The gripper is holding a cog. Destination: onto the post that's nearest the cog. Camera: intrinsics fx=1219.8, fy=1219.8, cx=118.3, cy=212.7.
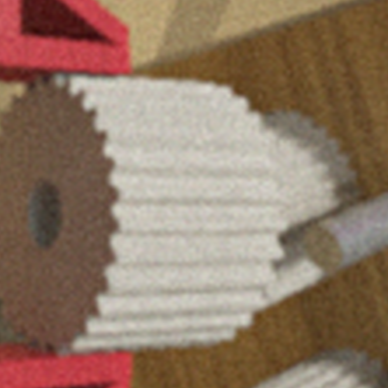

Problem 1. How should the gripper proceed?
Tilt the cog's rear end 17° down in the image, pivoting on its leading end. Move the cog 0.007 m down in the image and 0.004 m away from the camera. Then push it straight on.
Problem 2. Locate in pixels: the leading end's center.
(200,213)
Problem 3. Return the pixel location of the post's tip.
(322,248)
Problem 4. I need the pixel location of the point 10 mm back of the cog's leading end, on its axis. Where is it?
(105,213)
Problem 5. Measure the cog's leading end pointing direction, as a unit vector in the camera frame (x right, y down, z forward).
[0.84, 0.00, 0.54]
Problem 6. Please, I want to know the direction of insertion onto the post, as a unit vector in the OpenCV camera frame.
[0.77, -0.29, 0.56]
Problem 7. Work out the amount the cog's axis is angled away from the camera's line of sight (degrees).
53°
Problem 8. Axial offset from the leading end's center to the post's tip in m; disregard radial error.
0.015 m
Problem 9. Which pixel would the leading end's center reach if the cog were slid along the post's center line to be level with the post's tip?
(314,168)
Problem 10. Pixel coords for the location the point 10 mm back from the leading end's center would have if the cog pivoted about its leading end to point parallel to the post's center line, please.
(113,248)
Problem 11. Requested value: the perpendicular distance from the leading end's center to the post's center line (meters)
0.008 m
